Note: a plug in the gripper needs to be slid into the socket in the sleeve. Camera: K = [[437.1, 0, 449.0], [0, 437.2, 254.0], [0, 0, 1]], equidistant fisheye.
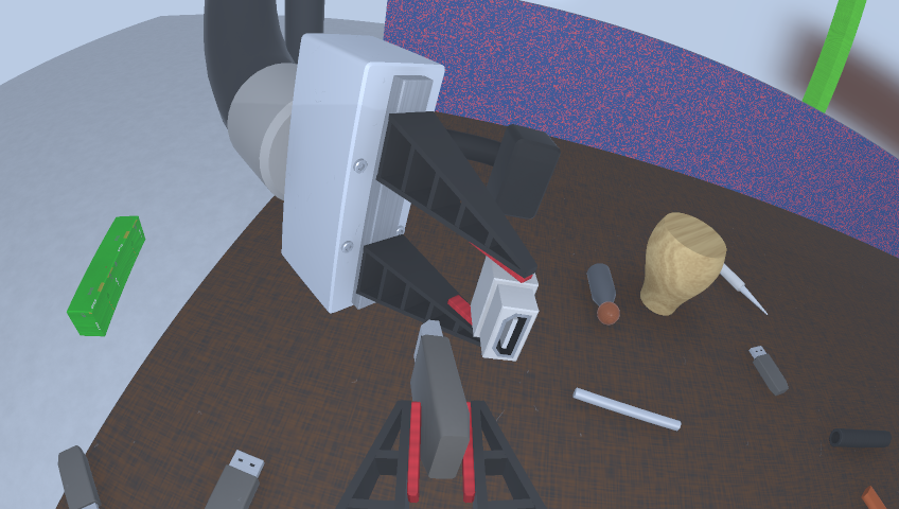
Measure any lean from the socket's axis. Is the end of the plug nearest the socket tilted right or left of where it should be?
left

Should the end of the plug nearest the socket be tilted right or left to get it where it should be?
right

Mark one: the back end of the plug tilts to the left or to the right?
right

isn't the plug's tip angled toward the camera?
no

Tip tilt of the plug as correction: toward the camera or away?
As correction, the tip should be tilted 10° toward the camera.

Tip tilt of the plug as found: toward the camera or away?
As found, the tip is tilted 10° away from the camera.

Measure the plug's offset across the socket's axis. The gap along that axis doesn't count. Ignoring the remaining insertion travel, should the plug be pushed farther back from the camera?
Yes.

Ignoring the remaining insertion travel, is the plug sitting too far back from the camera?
No.

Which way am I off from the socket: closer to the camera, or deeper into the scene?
Closer to the camera.

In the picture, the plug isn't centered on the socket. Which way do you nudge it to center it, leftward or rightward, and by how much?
Rightward, 23.2 mm
